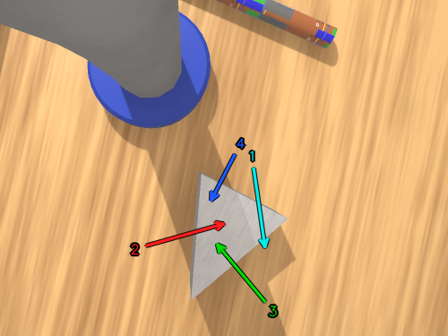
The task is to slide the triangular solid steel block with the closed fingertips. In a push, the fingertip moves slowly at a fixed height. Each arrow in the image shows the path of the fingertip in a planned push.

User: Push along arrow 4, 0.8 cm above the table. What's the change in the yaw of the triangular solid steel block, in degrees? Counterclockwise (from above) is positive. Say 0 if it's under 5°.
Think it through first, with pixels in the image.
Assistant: The push goes from (234, 155) to (211, 199).
In the image, it goes mostly down.
The center of mass is at (223, 225).
The push's line passes left of the center of mass.
Pushing down, left of the center of mass, turns it counterclockwise.
Answer: 19
